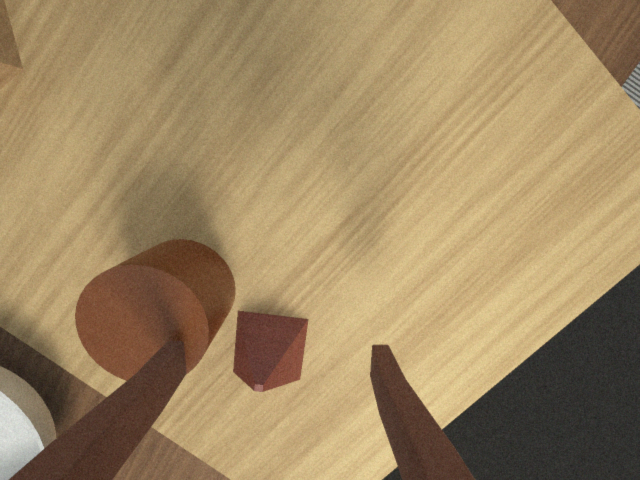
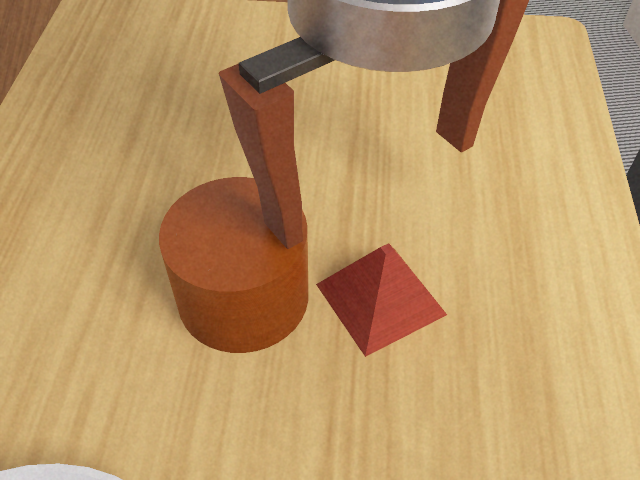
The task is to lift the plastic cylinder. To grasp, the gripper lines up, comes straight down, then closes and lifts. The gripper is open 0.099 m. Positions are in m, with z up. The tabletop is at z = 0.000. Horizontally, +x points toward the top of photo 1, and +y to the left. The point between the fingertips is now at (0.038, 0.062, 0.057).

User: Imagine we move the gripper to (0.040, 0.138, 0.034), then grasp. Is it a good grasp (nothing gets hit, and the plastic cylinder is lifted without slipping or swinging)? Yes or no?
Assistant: Yes

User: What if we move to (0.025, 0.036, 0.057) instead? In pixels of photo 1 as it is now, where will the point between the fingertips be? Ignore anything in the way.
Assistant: (326, 380)

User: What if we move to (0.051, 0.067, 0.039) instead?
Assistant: (272, 320)

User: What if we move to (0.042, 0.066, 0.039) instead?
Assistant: (275, 333)

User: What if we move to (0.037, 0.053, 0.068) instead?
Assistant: (292, 374)

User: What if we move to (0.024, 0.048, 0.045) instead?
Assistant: (305, 367)

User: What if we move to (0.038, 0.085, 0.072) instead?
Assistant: (226, 378)
